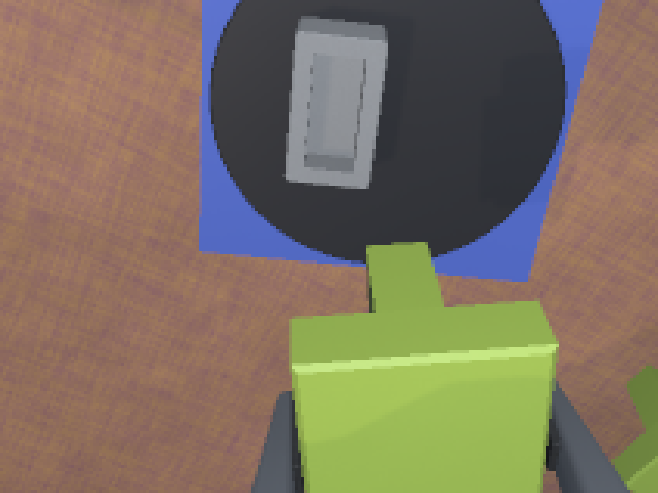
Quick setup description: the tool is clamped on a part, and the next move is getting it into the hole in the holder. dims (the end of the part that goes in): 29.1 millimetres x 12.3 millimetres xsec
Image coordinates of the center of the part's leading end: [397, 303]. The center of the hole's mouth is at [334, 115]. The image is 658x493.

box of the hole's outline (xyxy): [303, 53, 367, 172]
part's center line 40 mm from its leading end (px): [423, 439]
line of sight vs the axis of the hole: 21°
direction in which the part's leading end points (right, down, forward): [-0.08, -0.52, 0.85]
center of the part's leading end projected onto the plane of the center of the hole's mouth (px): [389, 204]
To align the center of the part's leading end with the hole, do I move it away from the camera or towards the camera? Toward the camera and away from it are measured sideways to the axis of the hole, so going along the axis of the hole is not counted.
towards
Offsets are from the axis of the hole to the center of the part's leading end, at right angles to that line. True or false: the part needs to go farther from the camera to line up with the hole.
False
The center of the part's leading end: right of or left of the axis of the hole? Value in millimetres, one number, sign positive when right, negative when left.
13.3
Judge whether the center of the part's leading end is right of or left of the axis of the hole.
right
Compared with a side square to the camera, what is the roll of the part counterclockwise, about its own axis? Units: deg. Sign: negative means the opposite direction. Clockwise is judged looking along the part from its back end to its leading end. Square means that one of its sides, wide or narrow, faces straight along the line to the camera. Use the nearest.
-7
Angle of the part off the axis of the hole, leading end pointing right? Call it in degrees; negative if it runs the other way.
-3
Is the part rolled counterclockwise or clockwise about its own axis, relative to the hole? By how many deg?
counterclockwise, 9°
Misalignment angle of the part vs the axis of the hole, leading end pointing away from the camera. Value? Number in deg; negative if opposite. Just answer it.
0
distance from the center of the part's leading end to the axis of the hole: 28.1 mm
